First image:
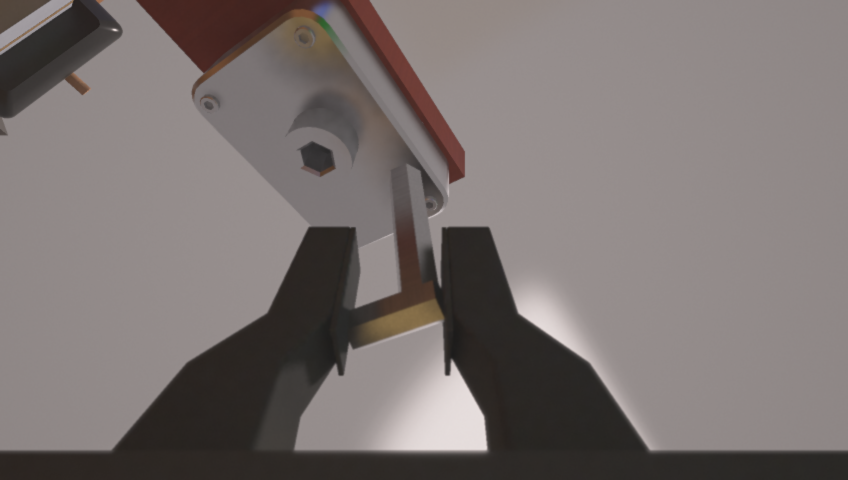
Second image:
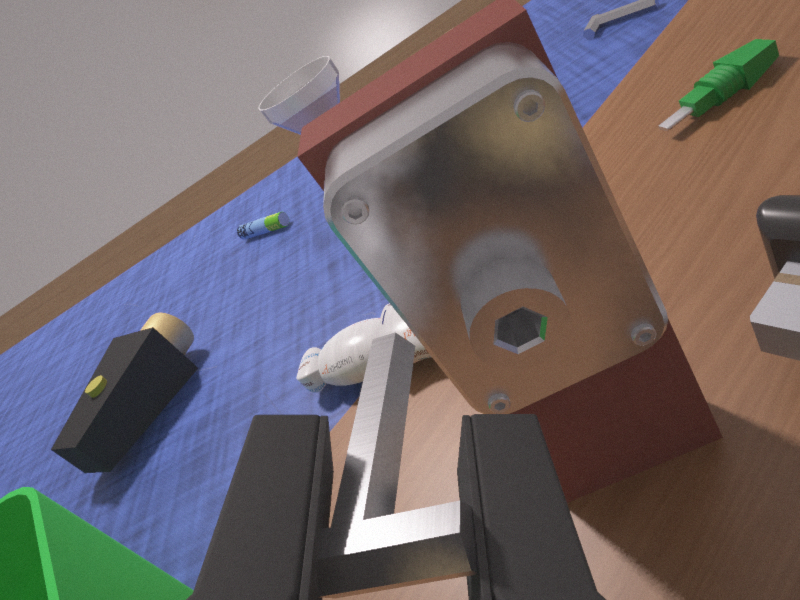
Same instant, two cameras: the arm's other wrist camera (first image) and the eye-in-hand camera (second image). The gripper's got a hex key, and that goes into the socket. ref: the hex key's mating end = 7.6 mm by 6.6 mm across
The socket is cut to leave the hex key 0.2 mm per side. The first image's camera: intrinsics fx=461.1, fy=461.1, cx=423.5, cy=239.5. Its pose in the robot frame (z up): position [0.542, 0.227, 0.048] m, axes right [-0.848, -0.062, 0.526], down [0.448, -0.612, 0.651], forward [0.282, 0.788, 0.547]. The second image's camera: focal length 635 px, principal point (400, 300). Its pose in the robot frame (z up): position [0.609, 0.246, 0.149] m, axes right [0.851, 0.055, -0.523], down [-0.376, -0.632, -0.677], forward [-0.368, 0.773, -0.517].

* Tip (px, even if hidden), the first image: (404, 176)
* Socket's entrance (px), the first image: (316, 159)
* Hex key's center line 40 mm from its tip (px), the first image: (422, 324)
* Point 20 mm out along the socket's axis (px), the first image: (292, 213)
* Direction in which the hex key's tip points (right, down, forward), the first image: [-0.10, -0.70, 0.71]
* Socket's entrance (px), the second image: (520, 330)
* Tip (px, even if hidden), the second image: (392, 350)
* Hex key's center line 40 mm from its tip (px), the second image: (351, 587)
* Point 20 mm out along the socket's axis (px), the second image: (553, 420)
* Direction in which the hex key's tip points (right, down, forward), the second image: [0.10, -0.53, 0.84]
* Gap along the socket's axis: 4.4 mm
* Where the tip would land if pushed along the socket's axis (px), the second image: (391, 332)
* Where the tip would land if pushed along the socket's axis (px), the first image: (406, 165)
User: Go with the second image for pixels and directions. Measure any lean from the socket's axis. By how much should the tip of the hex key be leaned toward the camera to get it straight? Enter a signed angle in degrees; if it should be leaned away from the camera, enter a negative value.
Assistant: 4.5°
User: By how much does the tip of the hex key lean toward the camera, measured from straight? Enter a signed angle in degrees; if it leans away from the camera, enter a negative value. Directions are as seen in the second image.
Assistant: -4.5°
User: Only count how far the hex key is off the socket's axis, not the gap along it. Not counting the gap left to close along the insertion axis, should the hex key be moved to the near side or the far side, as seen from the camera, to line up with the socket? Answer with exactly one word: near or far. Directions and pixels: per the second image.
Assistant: far
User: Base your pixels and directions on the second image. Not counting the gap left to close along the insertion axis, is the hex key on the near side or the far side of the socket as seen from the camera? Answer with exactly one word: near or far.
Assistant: near
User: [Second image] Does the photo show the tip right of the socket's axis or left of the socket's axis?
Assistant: Left
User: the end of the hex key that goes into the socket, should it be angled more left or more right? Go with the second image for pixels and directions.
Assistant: left
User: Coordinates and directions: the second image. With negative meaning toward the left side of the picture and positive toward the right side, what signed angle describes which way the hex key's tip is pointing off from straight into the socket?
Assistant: +8.7°
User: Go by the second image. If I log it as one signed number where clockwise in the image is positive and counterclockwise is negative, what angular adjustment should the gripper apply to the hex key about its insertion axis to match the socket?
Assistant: -8.4°
